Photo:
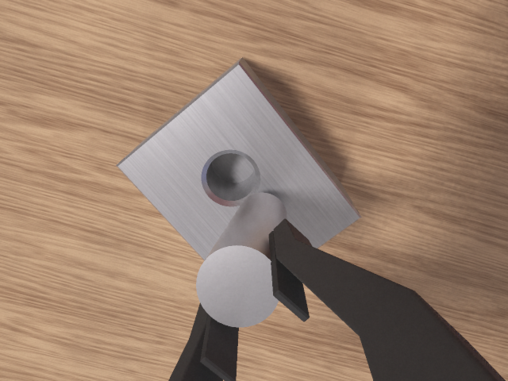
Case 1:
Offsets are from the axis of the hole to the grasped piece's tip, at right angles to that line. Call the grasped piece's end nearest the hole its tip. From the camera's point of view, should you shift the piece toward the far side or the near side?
The near side
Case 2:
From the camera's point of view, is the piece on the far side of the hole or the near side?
The far side
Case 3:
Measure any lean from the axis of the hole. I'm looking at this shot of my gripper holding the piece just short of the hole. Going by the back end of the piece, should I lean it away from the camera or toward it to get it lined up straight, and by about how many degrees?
Away from the camera, 9°
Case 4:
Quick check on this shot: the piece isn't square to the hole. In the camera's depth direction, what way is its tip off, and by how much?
Away from the camera, 9°
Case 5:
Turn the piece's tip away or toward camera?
toward
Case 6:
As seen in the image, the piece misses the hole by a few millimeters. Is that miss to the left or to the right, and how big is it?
To the right, 13.9 mm
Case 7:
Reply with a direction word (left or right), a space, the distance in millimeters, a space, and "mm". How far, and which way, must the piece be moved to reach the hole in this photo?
left 13.9 mm
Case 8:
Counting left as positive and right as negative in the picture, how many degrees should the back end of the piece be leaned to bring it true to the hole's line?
-5°
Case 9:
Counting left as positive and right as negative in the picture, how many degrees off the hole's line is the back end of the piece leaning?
5°
